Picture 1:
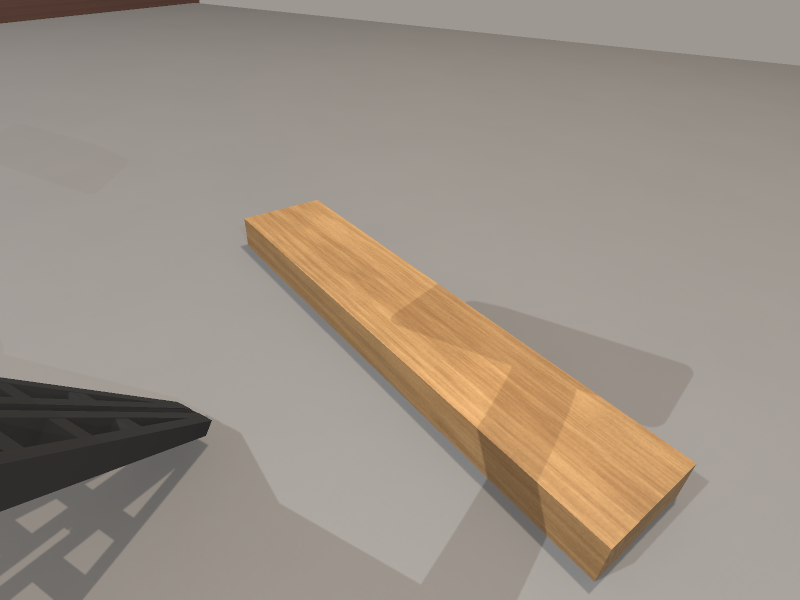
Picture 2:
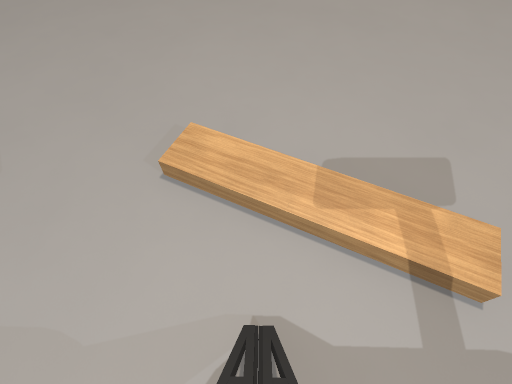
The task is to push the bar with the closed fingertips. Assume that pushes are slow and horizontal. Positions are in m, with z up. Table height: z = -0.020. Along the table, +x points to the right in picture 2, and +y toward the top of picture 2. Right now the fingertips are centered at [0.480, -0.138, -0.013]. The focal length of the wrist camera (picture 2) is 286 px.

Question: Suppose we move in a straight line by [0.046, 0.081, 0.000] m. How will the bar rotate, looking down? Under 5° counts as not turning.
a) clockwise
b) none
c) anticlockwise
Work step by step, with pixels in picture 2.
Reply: The push goes from [258, 329] to [337, 176].
In picture 2, it goes mostly up.
The center of mass is at [313, 198].
The push's line passes right of the center of mass.
Pushing up, right of the center of mass, turns it counterclockwise.
Answer: c

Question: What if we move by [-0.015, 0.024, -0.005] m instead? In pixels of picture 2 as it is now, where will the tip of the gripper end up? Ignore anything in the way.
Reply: [228, 276]
